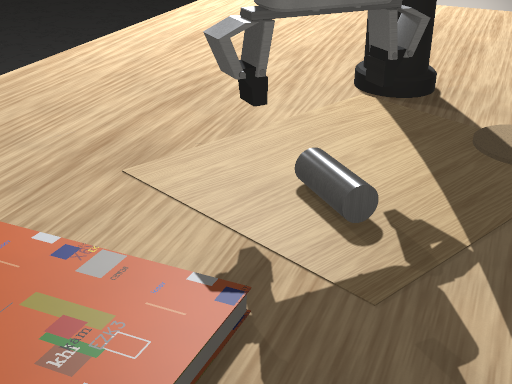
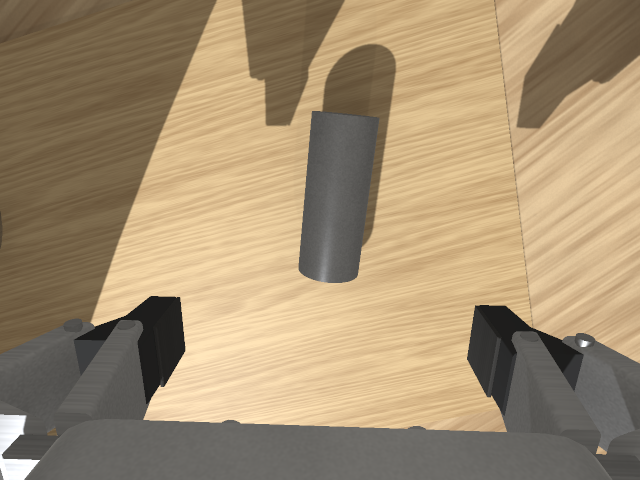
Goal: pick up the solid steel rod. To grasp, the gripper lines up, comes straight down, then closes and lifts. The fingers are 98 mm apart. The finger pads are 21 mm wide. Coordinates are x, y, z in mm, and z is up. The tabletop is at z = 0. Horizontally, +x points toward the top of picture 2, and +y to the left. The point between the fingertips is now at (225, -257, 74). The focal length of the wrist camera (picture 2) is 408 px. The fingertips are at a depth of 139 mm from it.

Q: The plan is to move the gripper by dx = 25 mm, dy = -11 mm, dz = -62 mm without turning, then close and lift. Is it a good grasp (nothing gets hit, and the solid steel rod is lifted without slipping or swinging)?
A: Yes.

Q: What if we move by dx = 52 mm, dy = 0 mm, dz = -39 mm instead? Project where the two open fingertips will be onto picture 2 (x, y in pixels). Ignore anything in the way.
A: (203, 157) and (453, 162)
